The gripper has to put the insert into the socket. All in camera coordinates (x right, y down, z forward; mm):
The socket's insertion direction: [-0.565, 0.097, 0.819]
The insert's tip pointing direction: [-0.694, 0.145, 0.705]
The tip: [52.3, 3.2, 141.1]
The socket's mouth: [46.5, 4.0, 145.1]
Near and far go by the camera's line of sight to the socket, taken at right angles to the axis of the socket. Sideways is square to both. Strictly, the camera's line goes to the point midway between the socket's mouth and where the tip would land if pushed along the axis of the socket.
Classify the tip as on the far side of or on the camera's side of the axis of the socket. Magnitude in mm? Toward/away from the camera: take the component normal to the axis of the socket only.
Far side, 2.5 mm
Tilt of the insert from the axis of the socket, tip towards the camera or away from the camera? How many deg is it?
Towards, 10.0 degrees
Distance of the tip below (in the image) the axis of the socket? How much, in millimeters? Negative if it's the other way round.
0.0
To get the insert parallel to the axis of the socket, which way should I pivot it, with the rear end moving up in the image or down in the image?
Down
